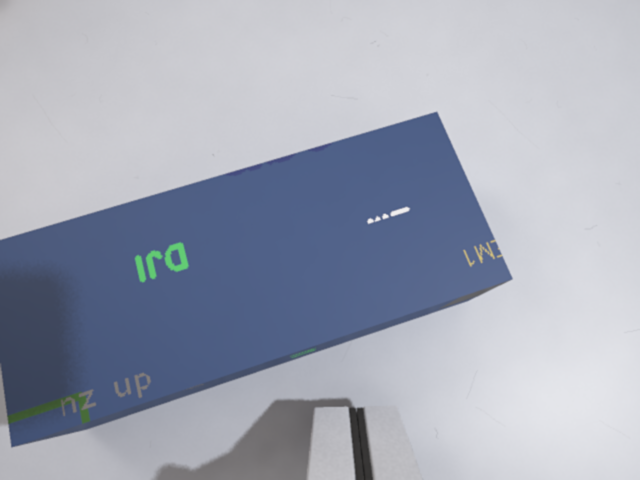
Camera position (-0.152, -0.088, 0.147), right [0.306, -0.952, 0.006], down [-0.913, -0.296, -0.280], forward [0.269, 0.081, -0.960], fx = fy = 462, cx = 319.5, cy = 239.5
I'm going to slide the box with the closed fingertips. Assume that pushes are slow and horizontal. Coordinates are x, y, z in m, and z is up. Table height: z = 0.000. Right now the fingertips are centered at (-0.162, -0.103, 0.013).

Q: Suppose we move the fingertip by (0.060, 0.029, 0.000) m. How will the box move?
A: It slides, and turns counterclockwise by about 40° (seen from above).
